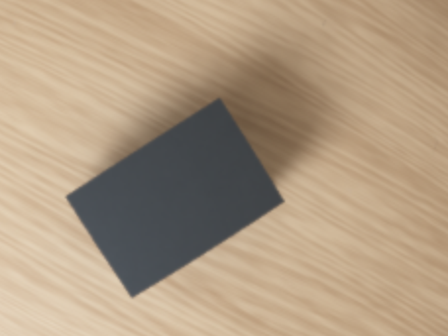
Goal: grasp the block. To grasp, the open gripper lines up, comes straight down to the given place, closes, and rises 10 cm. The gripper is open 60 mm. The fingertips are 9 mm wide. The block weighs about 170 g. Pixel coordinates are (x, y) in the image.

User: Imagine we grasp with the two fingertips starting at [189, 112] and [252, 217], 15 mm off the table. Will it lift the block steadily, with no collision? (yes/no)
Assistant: yes
